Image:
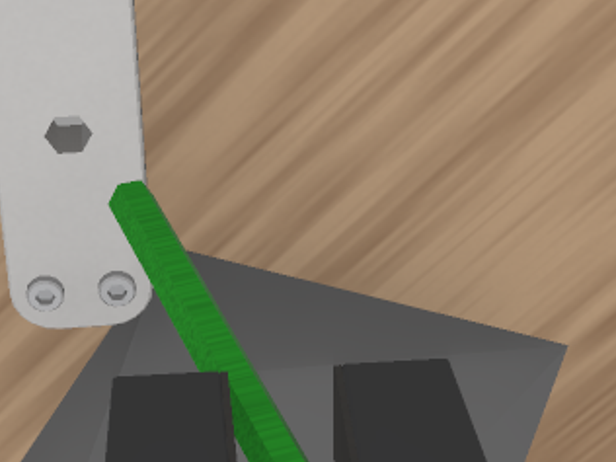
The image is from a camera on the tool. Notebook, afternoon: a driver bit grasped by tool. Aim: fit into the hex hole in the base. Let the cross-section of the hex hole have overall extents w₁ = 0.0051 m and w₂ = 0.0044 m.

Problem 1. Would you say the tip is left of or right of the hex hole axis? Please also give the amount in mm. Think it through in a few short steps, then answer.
Tip at (129, 197), hex hole at (68, 134)
Gap along the axis ≈ 9.9 mm
Pushed straight in, it lands at (127, 147)
Its miss has a component of 58.8 px right
Scale that way ≈ 9.51 px/mm
Offset = 58.8 / 9.51 = 6.2 mm
So: right, 6.2 mm

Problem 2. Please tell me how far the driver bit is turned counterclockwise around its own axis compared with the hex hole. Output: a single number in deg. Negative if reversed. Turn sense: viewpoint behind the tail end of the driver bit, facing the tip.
-1

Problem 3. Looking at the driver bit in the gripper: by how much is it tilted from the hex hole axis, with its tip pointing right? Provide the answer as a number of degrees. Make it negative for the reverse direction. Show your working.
Tip at (129, 197)
30 mm back along its center line: (225, 367)
If it were straight, that would be at (137, 376)
The difference has a component of 88.2 px right
At about 11.11 px/mm, that's 88.2 / 11.11 = 7.9 mm
Its tail end leans asin(7.9 / 30) = 15° that way, so its tip points left
So: -15

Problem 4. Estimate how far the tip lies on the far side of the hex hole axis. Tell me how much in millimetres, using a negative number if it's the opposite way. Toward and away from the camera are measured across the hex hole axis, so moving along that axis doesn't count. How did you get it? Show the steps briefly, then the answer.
Tip at (129, 197), hex hole at (68, 134)
Gap along the axis ≈ 9.9 mm
Pushed straight in, it lands at (127, 147)
Its miss has a component of 14.1 px away from the camera
Scale that way ≈ 8.19 px/mm
Offset = 14.1 / 8.19 = 1.7 mm
So: 1.7
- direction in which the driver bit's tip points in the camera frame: [-0.30, -0.54, 0.78]
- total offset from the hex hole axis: 6.4 mm
